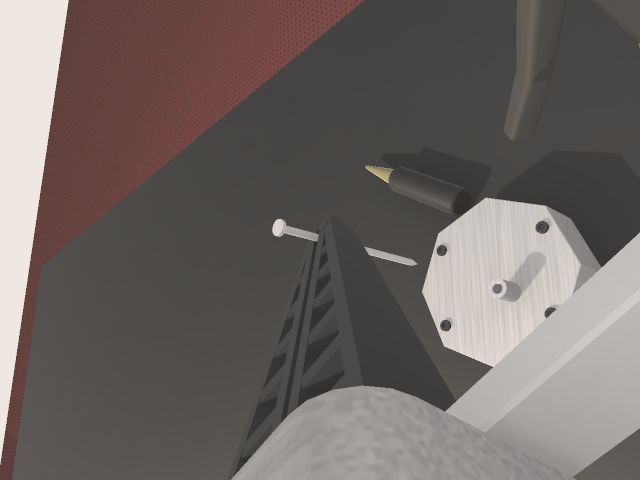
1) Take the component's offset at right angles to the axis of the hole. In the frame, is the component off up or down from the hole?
up

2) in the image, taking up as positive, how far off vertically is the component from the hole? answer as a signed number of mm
+1 mm

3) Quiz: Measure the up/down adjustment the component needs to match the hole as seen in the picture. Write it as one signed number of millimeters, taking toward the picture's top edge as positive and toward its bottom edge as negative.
-1 mm
